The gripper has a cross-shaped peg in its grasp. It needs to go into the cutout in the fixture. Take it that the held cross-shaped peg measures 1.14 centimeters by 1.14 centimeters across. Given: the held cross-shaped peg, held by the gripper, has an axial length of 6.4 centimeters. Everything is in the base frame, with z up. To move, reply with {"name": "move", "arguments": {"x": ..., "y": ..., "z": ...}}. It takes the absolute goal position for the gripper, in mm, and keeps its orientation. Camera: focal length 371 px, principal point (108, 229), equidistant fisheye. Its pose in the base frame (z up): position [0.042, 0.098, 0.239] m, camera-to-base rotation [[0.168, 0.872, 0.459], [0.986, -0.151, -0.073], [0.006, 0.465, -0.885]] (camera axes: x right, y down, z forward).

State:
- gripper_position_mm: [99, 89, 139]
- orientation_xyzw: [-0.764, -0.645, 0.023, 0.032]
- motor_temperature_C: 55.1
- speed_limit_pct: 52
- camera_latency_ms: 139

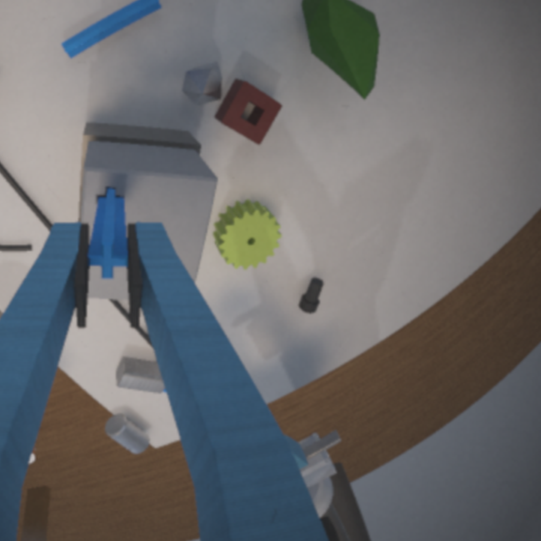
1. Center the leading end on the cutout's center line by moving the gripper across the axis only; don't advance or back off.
{"name": "move", "arguments": {"x": 99, "y": 88, "z": 139}}

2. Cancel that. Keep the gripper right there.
{"name": "move", "arguments": {"x": 99, "y": 89, "z": 139}}
